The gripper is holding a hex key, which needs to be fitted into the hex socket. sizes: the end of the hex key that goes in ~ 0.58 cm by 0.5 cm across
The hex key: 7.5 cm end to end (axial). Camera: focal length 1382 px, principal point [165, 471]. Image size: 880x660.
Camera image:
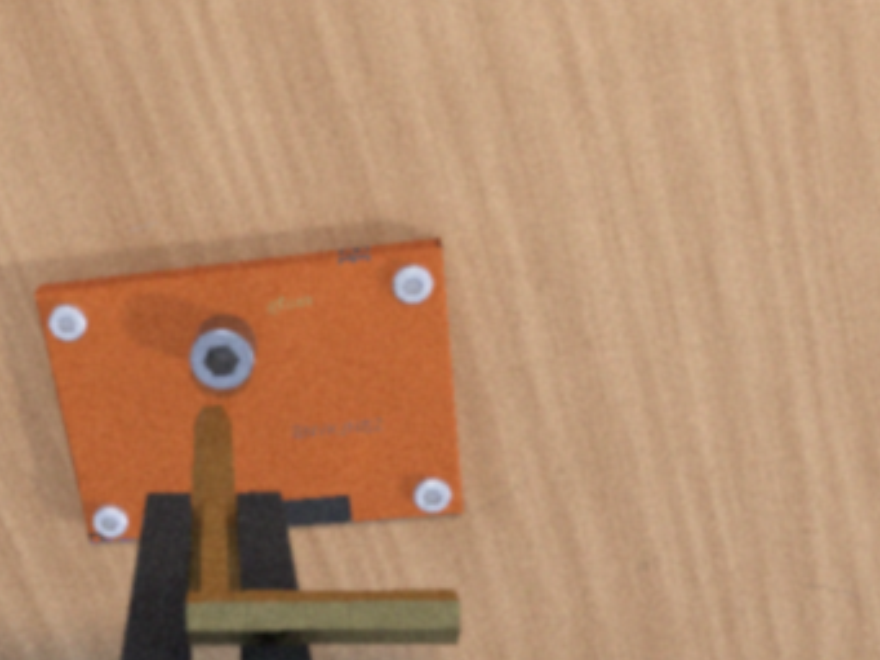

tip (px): [212, 420]
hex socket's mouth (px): [221, 361]
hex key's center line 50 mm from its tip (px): [214, 539]
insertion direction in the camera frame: [0.13, -0.47, 0.87]
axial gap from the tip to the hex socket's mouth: 28.3 mm
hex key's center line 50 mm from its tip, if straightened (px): [170, 597]
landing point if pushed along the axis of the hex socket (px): [229, 348]

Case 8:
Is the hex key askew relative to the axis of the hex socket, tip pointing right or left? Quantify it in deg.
left, 4.0°

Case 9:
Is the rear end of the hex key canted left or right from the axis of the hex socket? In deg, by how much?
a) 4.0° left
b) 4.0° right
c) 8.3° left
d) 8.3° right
b

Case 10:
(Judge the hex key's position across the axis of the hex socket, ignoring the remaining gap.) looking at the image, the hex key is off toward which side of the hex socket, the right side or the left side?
the right side

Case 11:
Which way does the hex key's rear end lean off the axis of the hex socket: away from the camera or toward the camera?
toward

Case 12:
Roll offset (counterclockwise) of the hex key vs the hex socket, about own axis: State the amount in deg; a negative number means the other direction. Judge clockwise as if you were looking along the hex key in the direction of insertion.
-7.7

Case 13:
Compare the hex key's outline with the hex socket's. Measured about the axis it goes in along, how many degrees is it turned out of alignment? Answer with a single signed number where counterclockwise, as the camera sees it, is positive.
-7.7 degrees

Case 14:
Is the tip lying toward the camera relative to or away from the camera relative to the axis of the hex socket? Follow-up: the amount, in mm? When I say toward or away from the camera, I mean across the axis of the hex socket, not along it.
toward, 2.7 mm

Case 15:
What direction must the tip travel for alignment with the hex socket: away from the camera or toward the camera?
away
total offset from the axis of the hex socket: 2.9 mm
